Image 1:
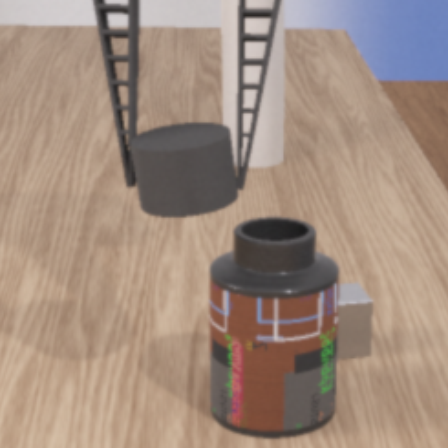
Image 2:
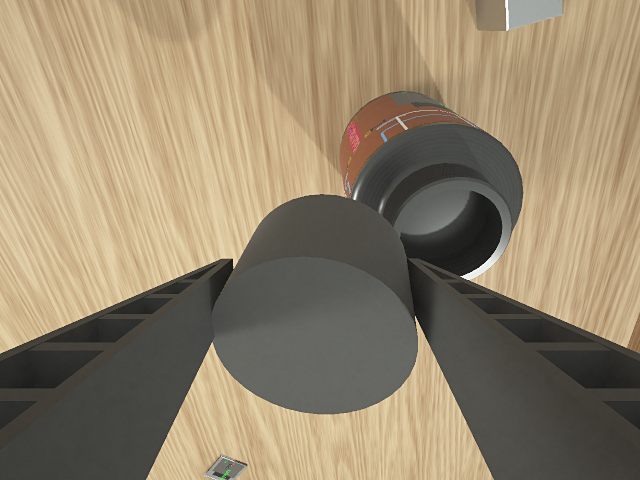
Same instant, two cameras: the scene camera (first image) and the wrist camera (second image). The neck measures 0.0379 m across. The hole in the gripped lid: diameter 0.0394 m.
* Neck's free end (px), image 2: (450, 236)
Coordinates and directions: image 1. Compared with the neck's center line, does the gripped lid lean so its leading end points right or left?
Right
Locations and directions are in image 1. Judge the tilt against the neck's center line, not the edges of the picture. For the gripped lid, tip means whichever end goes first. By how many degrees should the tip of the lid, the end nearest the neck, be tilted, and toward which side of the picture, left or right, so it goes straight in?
7° to the left
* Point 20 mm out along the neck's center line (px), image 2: (472, 272)
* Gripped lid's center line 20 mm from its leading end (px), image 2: (317, 313)
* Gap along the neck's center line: 13.6 mm
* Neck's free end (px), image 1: (275, 229)
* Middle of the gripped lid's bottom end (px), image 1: (189, 201)
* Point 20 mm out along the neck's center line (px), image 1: (275, 187)
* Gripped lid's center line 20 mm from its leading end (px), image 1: (183, 158)
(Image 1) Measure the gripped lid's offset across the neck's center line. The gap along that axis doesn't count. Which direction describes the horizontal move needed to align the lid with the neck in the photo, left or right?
Right
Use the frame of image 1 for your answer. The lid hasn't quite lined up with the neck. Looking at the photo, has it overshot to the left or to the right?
It has overshot to the left.
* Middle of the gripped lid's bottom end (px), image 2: (326, 267)
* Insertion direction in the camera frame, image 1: [-0.04, 0.94, 0.34]
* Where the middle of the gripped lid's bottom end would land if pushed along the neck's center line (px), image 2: (325, 243)
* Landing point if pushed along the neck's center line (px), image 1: (190, 229)
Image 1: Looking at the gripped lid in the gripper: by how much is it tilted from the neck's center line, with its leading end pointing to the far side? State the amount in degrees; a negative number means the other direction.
1
